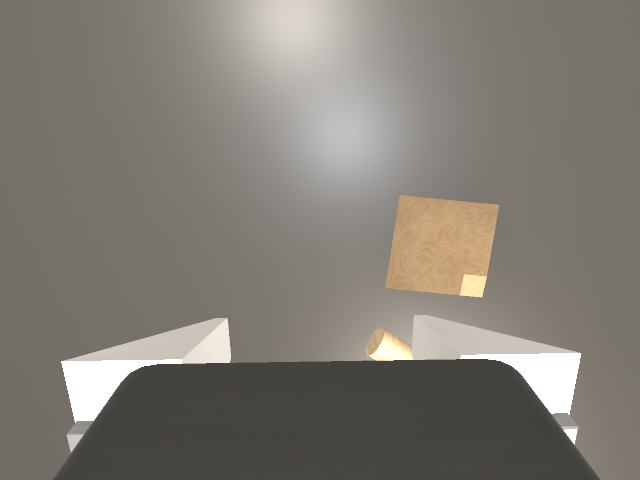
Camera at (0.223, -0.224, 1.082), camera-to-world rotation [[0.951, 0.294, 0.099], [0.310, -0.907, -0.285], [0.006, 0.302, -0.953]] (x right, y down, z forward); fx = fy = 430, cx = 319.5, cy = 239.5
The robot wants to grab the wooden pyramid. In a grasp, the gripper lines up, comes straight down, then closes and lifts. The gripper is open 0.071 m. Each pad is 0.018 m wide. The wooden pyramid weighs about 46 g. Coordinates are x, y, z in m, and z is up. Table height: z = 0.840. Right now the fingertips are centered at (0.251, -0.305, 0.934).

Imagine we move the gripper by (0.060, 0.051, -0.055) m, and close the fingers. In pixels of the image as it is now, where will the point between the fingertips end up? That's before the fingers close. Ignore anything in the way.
(469, 222)

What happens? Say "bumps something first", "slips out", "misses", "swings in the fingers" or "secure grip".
misses

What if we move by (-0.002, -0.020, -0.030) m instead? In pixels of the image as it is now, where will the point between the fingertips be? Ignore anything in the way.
(302, 337)

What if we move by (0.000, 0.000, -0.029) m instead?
(319, 303)

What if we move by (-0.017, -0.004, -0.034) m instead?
(283, 294)

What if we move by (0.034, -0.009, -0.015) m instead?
(389, 358)
